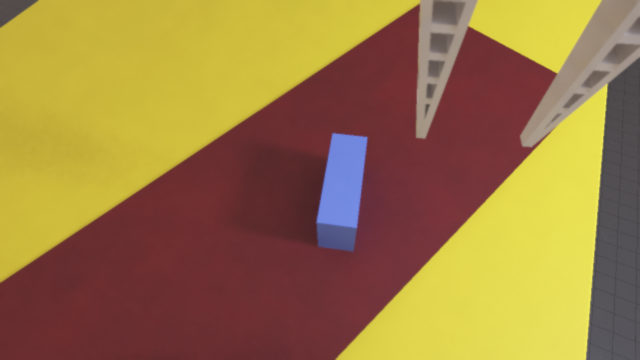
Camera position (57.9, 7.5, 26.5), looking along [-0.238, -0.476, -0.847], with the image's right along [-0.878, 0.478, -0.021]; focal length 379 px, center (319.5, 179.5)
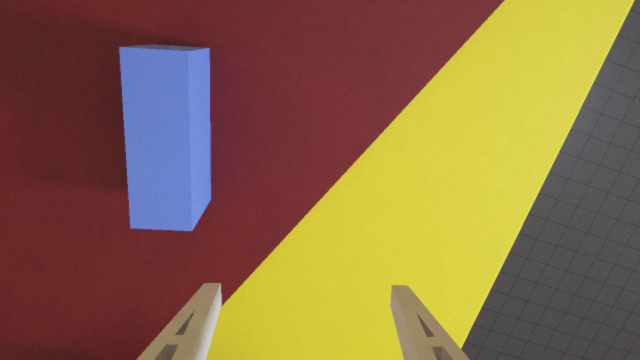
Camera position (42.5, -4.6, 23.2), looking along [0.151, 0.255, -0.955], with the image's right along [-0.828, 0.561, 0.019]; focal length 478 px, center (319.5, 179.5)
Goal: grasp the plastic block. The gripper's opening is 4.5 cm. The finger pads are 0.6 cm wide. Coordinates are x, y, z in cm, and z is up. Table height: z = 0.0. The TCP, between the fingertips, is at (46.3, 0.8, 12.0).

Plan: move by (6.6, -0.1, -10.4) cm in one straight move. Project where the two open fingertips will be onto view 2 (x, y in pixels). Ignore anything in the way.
(150, 249) and (242, 250)

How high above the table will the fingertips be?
1.6 cm

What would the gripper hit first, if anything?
Nothing

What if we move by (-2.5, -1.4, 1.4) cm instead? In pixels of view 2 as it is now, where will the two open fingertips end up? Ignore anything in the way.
(261, 221) and (464, 224)

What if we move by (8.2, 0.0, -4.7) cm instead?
(71, 338) and (189, 339)
